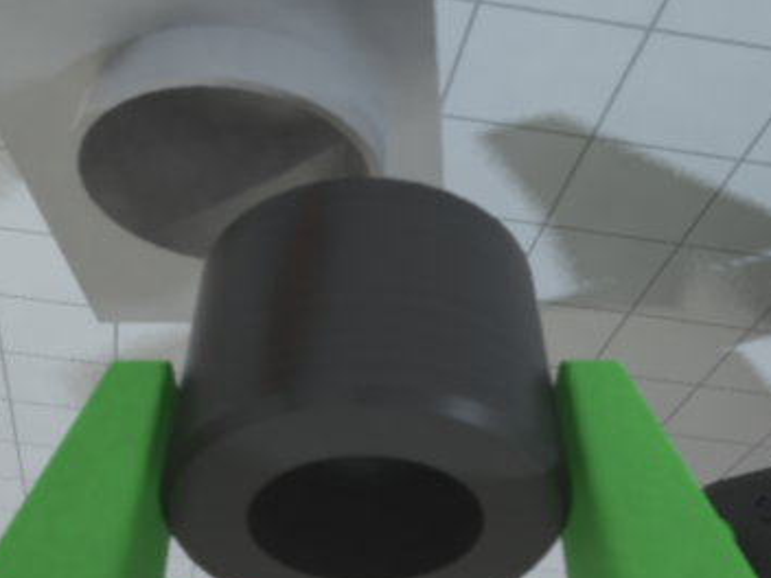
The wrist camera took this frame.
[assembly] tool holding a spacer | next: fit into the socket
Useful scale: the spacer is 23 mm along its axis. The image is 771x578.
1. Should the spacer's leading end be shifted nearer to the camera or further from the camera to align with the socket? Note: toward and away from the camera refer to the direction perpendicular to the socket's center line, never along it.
Further
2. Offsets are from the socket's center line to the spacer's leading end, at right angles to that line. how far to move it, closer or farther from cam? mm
farther, 5.8 mm
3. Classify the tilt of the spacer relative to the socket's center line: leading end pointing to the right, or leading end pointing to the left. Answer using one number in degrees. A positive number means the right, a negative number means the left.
-1
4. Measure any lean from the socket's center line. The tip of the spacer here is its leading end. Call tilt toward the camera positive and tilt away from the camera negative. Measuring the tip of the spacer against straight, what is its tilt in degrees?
-9°
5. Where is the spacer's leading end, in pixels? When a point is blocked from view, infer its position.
[366, 297]
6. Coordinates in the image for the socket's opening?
[225, 183]
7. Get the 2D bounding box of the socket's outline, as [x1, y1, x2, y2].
[78, 86, 372, 263]
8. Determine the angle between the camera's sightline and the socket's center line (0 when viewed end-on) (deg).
56
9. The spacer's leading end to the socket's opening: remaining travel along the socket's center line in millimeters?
16.4 mm
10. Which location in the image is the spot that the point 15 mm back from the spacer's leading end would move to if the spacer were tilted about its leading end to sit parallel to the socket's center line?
[360, 445]
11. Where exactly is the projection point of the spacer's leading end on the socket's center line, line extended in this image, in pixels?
[201, 307]
